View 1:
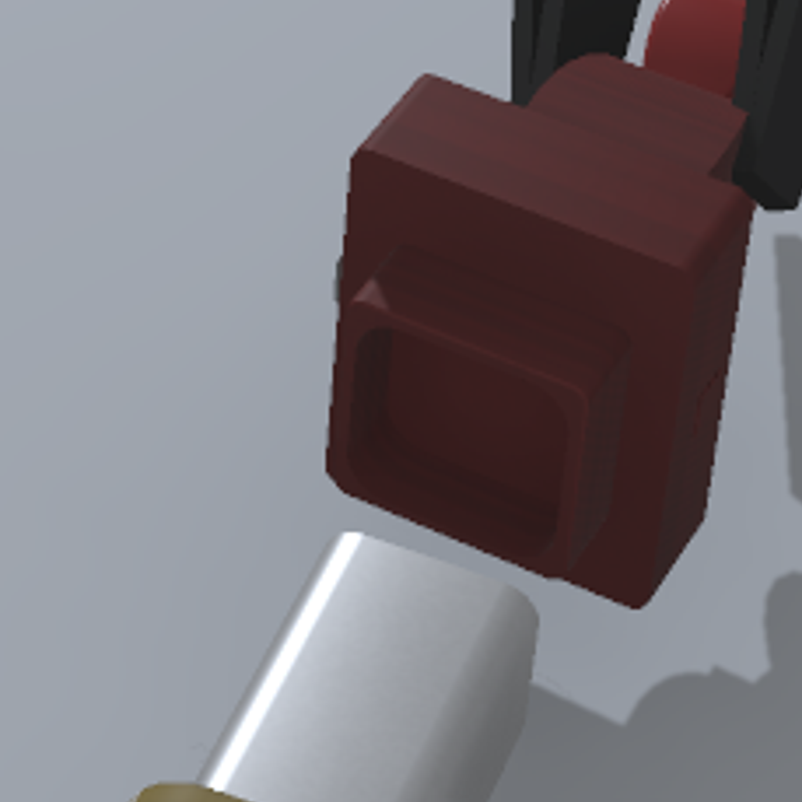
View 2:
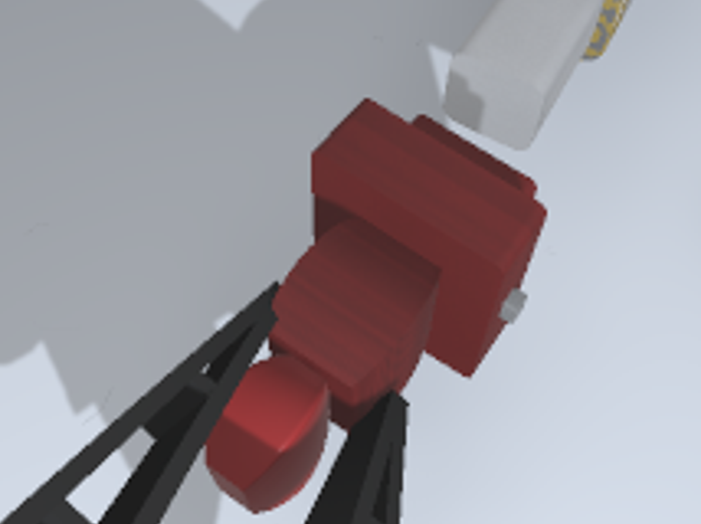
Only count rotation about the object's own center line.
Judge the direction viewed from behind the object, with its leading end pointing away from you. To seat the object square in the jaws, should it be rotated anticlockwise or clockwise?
clockwise
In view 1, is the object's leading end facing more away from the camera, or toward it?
toward
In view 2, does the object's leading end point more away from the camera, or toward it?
away
